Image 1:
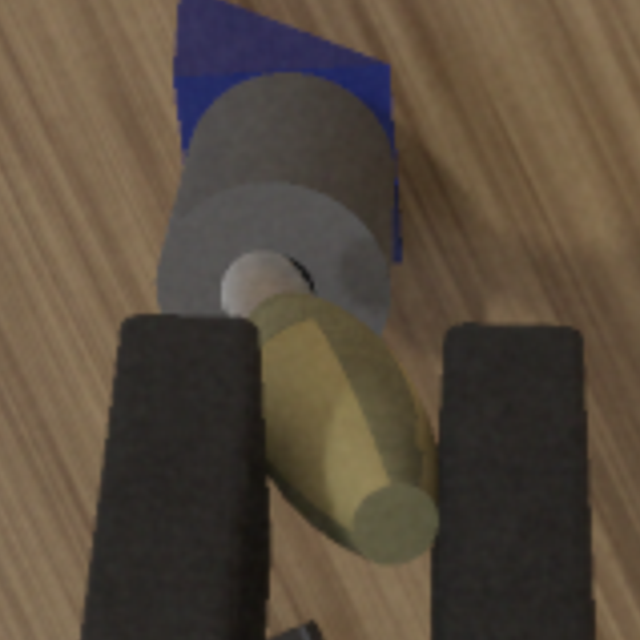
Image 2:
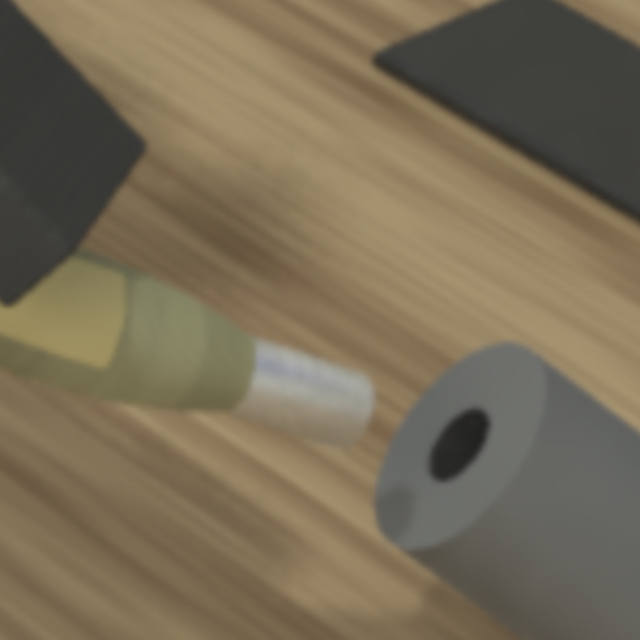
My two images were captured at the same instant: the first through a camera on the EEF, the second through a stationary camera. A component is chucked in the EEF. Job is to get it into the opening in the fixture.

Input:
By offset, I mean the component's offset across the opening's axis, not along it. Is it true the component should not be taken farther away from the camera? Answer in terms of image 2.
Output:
No

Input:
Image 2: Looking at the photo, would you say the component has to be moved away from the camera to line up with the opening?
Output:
Yes

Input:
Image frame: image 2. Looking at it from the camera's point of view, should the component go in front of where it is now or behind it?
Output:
behind

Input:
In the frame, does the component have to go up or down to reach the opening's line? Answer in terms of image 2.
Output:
It has to go up in the frame.

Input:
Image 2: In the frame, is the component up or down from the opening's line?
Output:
It's down from the line in the frame.

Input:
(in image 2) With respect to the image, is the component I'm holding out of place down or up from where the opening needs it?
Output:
down

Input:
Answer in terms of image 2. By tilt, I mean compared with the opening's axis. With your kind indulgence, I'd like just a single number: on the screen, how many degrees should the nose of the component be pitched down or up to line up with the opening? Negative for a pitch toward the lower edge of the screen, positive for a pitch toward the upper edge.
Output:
-16°

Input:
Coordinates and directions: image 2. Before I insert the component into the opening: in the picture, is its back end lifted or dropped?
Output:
Dropped
